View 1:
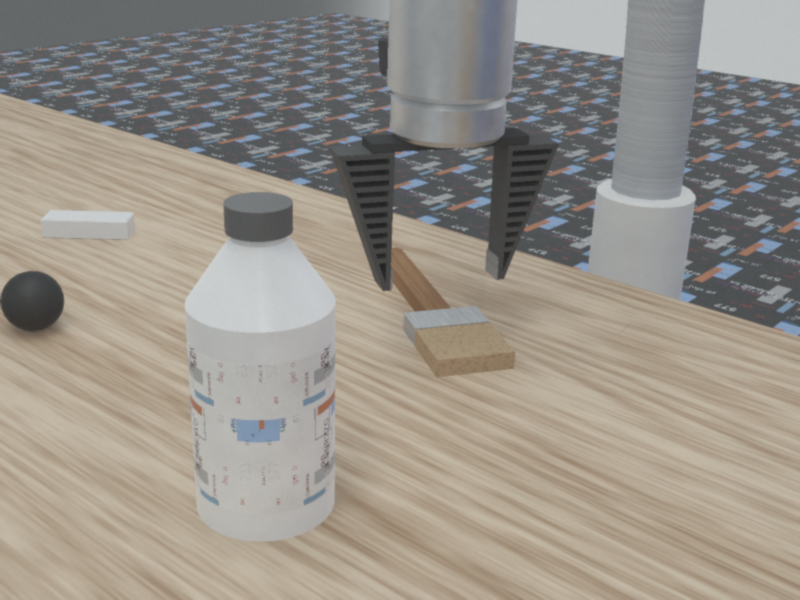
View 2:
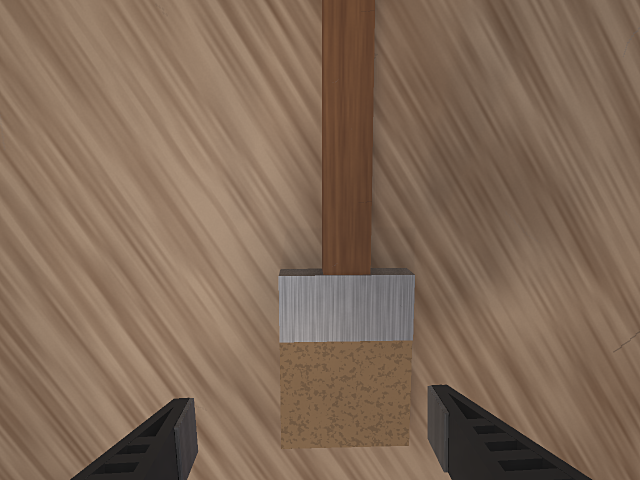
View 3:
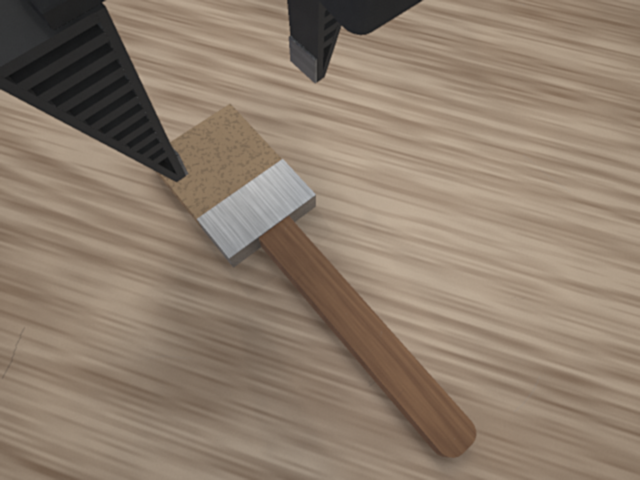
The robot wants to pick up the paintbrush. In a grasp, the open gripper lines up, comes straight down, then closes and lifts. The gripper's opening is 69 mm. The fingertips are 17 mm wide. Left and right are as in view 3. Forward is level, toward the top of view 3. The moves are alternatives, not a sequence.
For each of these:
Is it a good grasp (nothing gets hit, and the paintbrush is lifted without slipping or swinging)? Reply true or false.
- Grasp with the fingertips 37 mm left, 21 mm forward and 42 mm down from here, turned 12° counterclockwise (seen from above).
false
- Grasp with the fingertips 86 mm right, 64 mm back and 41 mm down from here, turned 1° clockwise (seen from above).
false
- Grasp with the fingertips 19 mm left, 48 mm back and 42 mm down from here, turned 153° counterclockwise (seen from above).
false
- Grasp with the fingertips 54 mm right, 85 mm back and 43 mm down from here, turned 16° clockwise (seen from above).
true
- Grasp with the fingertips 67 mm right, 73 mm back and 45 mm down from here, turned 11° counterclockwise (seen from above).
true
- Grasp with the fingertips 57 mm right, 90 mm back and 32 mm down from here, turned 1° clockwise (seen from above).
false
